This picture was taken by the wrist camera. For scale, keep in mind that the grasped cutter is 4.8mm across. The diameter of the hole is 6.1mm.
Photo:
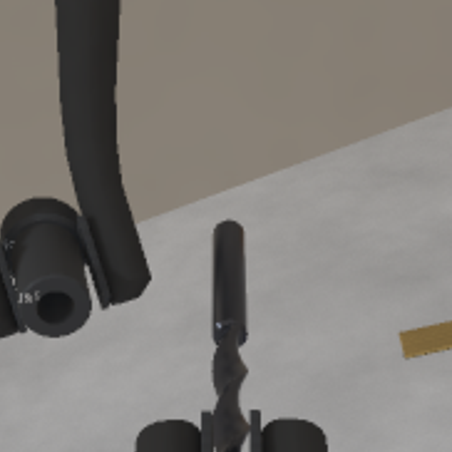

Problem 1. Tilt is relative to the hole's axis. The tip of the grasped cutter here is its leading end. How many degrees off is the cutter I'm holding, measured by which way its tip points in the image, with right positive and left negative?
10.9°
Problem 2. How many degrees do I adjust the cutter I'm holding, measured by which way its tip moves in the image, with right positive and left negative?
-10.9°
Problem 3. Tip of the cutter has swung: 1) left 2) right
2
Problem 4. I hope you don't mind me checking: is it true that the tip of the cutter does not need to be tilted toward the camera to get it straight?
No
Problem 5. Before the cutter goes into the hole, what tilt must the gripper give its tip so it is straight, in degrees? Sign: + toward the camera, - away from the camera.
+2.3°
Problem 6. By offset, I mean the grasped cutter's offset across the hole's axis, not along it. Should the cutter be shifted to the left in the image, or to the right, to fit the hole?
It should be shifted to the left.
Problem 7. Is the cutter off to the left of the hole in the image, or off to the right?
It's off to the right.
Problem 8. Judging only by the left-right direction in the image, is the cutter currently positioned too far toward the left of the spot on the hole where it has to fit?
No
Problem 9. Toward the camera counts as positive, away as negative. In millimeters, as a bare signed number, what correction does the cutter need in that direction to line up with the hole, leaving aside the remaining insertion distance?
-6.6
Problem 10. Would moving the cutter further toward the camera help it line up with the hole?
No
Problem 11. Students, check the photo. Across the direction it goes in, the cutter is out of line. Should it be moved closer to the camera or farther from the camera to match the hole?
Farther
